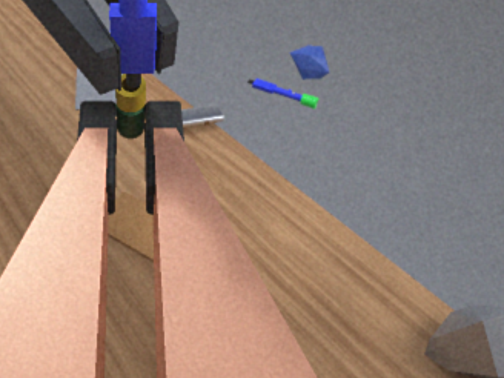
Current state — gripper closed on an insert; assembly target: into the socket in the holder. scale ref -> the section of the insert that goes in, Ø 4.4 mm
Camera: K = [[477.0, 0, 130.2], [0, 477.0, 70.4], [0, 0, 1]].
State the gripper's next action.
Shift the insert 0.9 mm to the left and 0.8 mm nearer to the camera. Then push it straight in.
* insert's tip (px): (133, 81)
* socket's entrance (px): (130, 84)
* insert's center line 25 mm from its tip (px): (133, 16)
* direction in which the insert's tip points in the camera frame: [0.01, 0.65, 0.76]
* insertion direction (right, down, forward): [0.00, 0.63, 0.78]
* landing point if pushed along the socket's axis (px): (133, 82)
